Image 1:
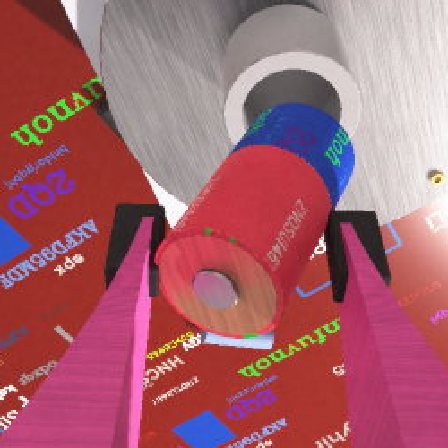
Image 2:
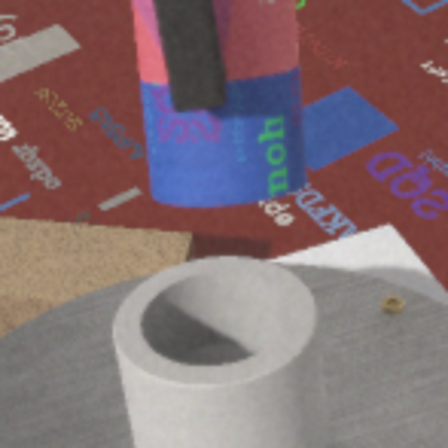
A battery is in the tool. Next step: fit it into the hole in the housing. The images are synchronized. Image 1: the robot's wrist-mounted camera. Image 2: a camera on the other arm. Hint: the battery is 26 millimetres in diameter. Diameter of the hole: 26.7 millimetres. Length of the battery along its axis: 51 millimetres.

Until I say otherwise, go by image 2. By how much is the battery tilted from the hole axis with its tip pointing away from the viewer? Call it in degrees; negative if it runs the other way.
-22

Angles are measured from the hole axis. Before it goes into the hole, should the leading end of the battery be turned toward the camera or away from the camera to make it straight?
away

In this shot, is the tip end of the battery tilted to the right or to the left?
It's tilted to the left.

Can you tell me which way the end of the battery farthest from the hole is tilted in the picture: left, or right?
Right

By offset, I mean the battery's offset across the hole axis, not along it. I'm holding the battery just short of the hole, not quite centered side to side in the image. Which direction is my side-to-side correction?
Leftward.
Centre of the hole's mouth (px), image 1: [291, 114]
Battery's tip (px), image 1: [300, 152]
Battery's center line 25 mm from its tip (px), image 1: [263, 211]
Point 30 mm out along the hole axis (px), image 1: [299, 180]
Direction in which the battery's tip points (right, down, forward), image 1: [0.39, -0.58, 0.72]
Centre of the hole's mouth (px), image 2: [214, 317]
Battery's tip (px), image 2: [229, 190]
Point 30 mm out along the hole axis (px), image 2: [194, 176]
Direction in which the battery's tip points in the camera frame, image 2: [0.09, 0.96, 0.27]
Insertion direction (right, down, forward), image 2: [0.13, 0.78, 0.61]
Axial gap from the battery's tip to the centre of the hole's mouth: 27 mm
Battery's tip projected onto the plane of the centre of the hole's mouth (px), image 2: [244, 314]
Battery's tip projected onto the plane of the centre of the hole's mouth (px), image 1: [292, 96]

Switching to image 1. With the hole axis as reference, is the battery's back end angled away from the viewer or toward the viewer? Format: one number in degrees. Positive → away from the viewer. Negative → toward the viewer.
-5
